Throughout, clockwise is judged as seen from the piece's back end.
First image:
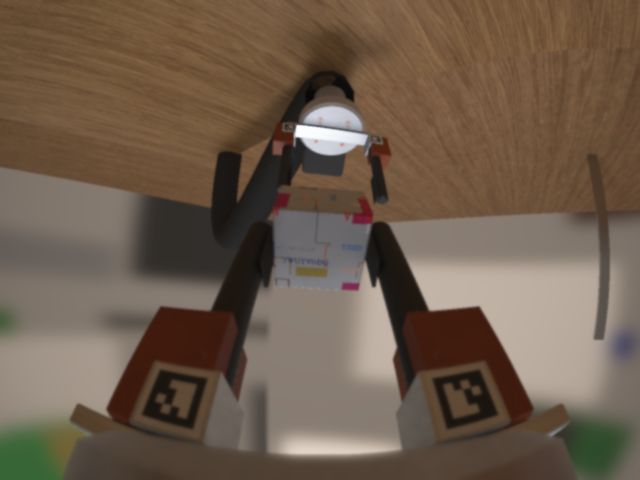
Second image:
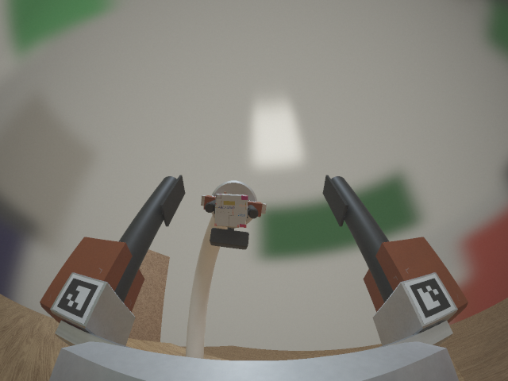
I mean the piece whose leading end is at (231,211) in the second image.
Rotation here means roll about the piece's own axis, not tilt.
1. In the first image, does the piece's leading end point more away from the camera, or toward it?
away
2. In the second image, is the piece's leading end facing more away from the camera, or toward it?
toward
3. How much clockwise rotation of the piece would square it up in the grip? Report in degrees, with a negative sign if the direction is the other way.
-4
